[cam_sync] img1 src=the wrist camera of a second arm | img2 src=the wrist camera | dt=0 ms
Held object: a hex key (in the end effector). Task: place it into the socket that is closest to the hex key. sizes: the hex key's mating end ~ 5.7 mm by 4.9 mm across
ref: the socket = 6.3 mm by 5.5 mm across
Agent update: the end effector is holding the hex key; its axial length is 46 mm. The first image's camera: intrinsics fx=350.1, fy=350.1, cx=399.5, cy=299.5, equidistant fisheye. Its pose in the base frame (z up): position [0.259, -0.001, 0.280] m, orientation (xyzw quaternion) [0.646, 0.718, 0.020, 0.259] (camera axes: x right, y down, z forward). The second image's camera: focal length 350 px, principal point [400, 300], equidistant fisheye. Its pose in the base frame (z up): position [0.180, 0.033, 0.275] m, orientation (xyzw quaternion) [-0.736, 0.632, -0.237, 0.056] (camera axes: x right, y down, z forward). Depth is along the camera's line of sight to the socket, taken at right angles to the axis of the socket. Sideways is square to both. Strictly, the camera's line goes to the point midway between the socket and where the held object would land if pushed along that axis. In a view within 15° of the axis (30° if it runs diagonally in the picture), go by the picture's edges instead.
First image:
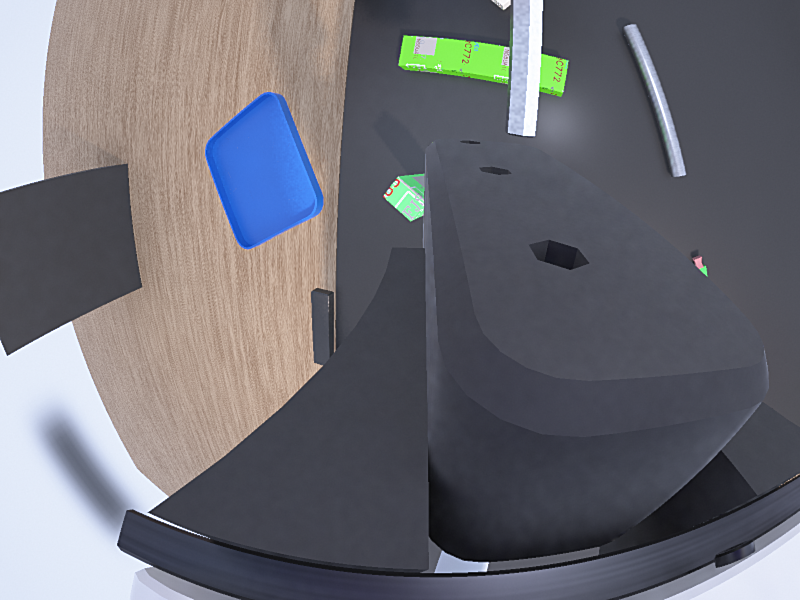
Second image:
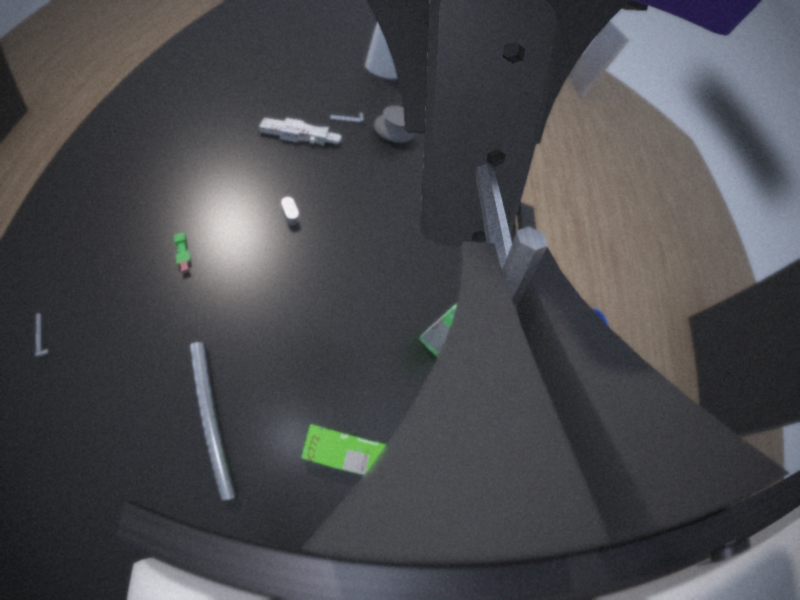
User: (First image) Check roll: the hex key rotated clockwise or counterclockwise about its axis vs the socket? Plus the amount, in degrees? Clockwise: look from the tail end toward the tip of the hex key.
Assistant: 3° clockwise

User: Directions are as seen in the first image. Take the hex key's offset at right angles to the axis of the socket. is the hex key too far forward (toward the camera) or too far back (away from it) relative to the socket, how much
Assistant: too far back, 2.1 mm

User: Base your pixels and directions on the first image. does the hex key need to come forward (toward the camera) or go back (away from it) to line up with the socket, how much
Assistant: forward, 2.1 mm

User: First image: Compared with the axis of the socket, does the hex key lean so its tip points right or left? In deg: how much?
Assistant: 0°

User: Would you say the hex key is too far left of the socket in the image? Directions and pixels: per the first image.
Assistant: No

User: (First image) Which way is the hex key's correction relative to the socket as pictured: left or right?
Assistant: Left
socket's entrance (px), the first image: [495, 170]
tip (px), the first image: [519, 135]
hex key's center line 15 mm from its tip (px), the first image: [524, 53]
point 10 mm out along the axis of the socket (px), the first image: [499, 116]
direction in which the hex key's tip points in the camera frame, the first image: [0.01, 0.82, 0.57]
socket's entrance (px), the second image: [496, 158]
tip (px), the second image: [484, 172]
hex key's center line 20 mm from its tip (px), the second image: [493, 216]
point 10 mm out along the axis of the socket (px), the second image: [500, 176]
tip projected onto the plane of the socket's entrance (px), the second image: [481, 159]
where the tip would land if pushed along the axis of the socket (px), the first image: [515, 171]
